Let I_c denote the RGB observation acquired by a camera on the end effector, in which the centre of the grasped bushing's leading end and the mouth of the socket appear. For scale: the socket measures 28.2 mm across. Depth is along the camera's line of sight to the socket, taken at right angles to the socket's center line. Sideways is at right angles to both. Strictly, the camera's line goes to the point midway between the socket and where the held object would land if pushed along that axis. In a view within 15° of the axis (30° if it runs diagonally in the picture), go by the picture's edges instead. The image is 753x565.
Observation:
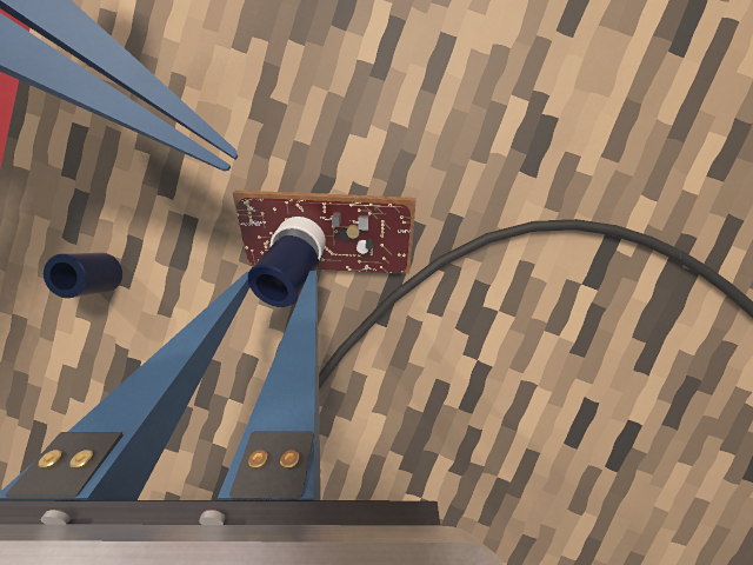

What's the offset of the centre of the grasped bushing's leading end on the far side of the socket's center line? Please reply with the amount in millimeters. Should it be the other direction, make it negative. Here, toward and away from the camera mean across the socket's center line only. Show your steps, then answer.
Leading end at (296, 256), socket at (295, 250)
Gap along the axis ≈ 8.7 mm
Pushed straight in, it lands at (299, 249)
Its miss has a component of 2.8 px nearer to the camera
Scale that way ≈ 1.42 px/mm
Offset = 2.8 / 1.42 = 2.0 mm
Answer: -2.0
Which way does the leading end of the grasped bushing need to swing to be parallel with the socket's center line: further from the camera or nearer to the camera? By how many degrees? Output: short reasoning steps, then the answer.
Leading end at (296, 256)
20 mm back along its center line: (280, 277)
If it were straight, that would be at (286, 275)
The difference has a component of 5.3 px further from the camera
At about 1.52 px/mm, that's 5.3 / 1.52 = 3.5 mm
Its back end leans asin(3.5 / 20) = 10° that way, so its leading end points nearer to the camera
Answer: 10° further
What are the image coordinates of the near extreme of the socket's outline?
(305, 232)
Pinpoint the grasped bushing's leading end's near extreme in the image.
(304, 240)
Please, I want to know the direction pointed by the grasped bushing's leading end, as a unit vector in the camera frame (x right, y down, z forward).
[0.24, -0.61, 0.76]
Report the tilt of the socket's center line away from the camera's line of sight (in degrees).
32
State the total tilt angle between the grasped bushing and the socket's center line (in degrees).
12
